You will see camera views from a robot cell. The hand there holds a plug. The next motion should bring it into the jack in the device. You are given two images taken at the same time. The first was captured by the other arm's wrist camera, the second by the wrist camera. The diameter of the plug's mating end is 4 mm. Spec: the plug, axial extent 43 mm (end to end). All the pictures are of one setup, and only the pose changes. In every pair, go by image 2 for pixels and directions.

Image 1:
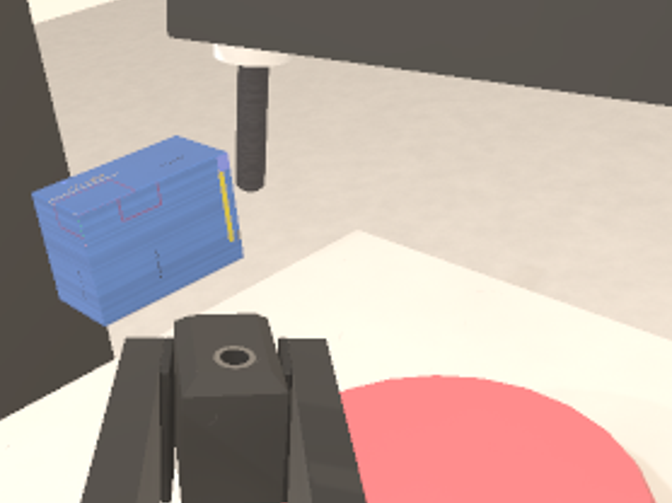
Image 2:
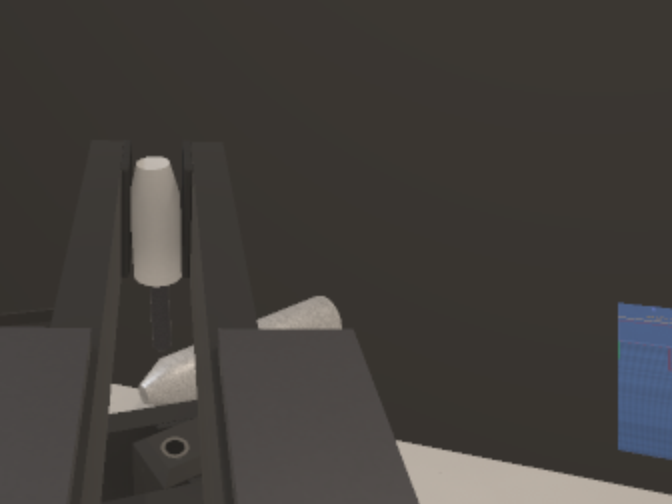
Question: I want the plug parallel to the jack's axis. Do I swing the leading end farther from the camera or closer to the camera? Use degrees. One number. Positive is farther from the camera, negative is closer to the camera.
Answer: 0

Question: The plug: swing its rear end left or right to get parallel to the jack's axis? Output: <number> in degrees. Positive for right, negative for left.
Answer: 2

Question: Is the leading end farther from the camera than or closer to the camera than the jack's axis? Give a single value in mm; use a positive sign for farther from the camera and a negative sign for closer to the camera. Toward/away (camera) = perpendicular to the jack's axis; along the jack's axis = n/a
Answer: -2.3
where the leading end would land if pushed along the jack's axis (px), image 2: (163, 455)

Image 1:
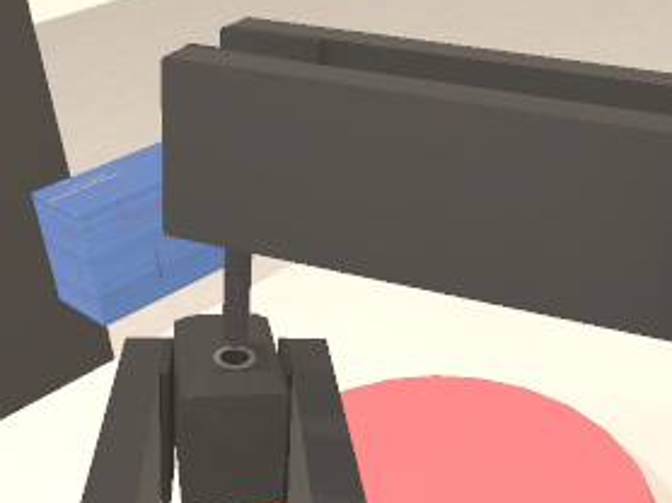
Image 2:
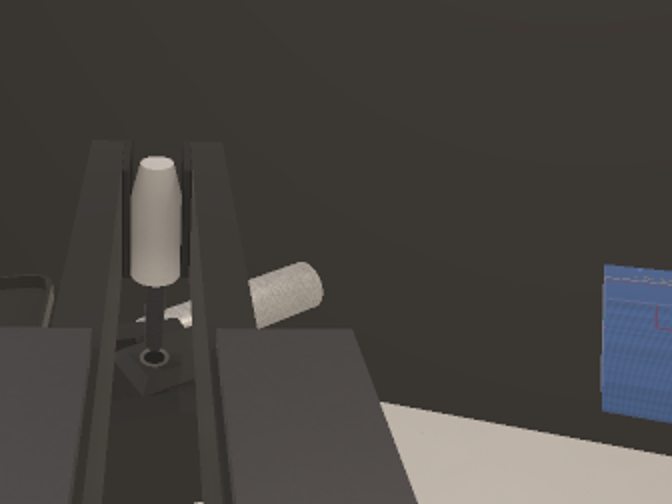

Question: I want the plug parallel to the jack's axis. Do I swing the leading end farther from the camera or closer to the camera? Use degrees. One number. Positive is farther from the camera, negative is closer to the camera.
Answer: 0

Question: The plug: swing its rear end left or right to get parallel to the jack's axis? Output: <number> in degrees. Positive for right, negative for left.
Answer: 0

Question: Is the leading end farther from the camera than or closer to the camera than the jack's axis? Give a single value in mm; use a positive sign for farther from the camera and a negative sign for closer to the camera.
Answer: 0.0
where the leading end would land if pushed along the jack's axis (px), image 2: (154, 357)

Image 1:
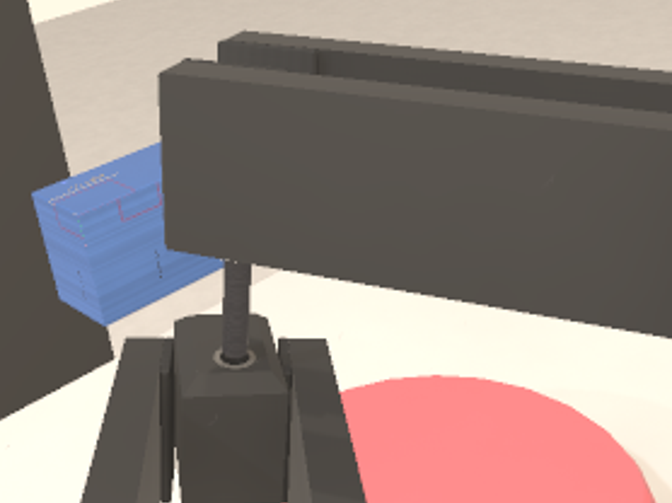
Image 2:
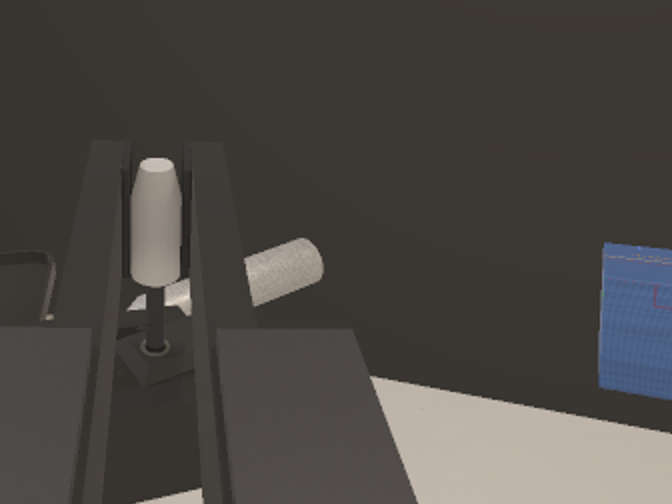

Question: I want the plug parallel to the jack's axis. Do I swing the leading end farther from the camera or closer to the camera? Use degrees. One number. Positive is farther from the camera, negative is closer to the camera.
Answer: 0

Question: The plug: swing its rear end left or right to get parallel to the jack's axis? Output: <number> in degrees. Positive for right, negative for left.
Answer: 0

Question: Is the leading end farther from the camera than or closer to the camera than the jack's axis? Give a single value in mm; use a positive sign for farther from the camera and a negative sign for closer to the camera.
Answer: 0.0
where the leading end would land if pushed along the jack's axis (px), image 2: (155, 346)

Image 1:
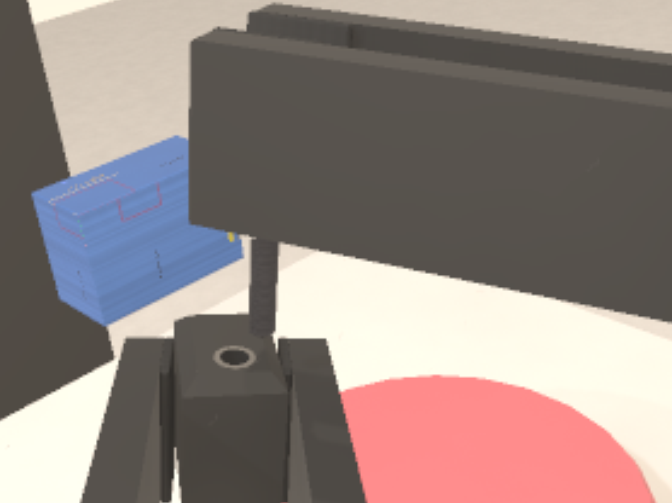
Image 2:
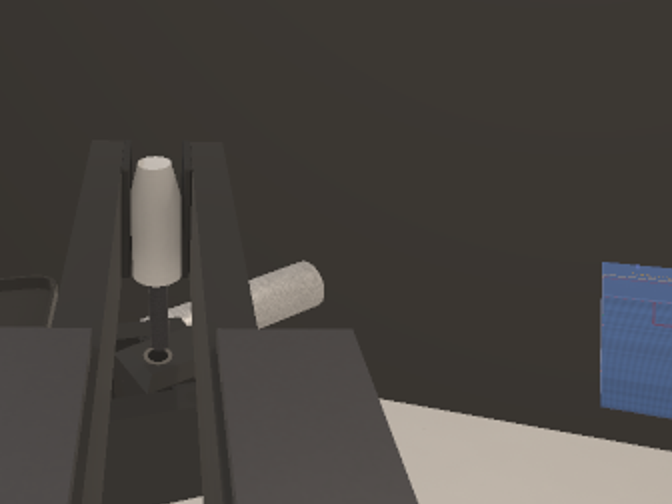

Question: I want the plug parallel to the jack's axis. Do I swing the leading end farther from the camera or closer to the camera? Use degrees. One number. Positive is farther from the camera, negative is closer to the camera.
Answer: 0

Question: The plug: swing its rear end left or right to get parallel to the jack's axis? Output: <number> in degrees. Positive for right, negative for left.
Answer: 2

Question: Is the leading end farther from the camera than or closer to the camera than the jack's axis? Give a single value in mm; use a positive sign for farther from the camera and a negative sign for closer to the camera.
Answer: -4.0
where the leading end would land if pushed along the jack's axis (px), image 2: (159, 367)
